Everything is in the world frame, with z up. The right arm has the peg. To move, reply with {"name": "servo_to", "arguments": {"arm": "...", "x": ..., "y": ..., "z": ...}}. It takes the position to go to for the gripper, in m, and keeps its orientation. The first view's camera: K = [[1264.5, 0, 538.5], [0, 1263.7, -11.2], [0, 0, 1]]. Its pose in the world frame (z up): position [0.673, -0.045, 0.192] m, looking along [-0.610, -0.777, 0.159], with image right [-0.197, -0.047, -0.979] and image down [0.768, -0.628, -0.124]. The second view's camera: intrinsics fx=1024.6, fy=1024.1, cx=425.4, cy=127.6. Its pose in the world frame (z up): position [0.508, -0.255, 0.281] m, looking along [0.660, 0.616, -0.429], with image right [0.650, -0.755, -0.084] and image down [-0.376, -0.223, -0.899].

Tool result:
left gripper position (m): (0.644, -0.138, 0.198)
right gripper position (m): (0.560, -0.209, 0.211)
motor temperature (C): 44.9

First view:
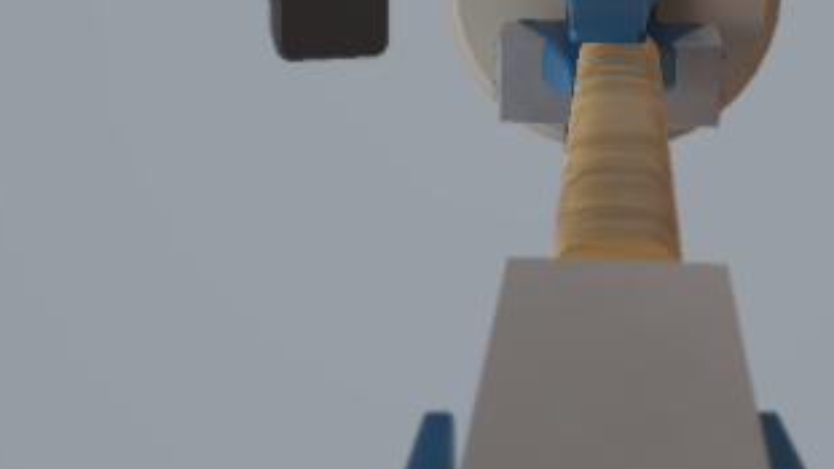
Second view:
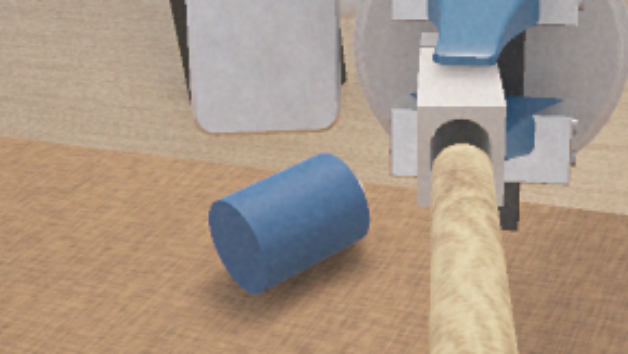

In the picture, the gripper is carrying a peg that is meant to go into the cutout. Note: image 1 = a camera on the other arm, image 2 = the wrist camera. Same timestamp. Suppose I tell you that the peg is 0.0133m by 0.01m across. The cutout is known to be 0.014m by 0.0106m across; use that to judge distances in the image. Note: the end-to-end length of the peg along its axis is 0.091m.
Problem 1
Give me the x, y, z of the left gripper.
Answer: (0.644, -0.138, 0.198)
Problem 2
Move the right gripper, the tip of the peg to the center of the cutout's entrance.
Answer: {"name": "servo_to", "arguments": {"arm": "right", "x": 0.569, "y": -0.201, "z": 0.210}}
